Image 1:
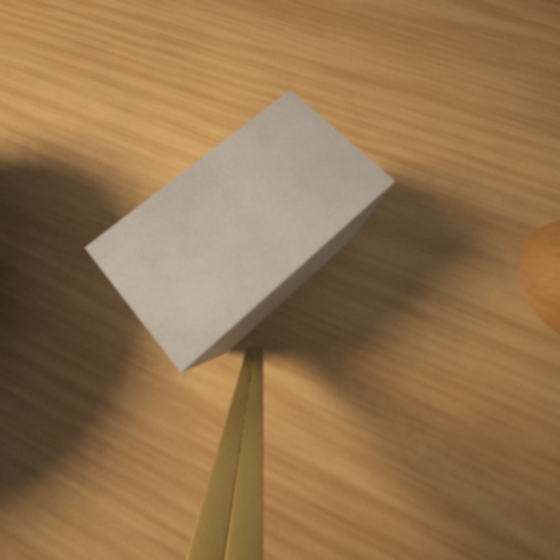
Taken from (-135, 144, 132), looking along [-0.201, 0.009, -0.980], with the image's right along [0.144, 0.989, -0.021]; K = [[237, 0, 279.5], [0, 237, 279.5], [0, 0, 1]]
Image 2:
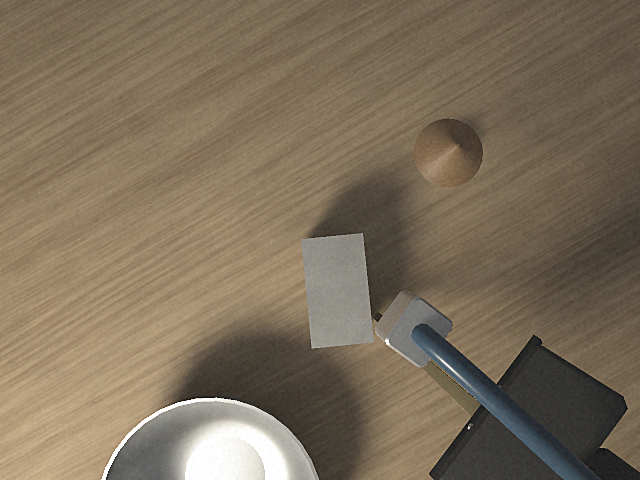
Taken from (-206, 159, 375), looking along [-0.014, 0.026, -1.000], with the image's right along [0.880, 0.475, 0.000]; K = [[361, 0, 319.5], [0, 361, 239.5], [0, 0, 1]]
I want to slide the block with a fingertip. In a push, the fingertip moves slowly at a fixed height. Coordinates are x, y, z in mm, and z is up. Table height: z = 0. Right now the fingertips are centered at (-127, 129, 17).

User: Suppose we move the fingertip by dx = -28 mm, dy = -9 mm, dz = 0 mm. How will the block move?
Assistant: It slides, and turns clockwise by about 15° (seen from above).

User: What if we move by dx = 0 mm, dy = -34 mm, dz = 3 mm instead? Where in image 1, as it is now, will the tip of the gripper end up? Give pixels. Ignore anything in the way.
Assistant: (180, 361)

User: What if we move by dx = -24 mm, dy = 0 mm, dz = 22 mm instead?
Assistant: (241, 293)
